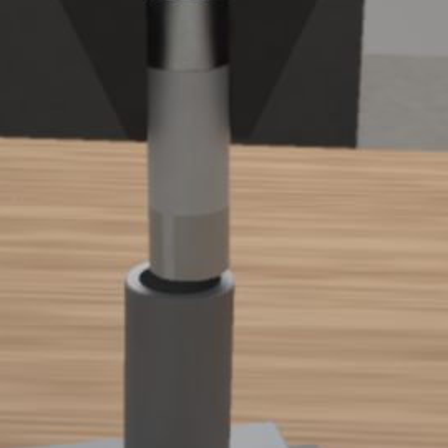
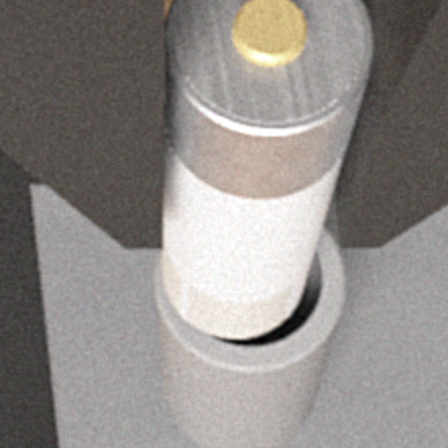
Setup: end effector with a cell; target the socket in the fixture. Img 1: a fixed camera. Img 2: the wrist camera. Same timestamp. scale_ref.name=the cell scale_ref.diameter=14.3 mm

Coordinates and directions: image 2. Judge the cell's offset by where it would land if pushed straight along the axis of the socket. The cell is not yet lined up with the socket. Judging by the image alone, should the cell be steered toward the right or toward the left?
Toward the right
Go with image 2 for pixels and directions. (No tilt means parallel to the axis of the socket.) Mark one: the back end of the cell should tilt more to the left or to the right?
left
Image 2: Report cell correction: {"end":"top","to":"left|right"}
{"end":"top","to":"left"}
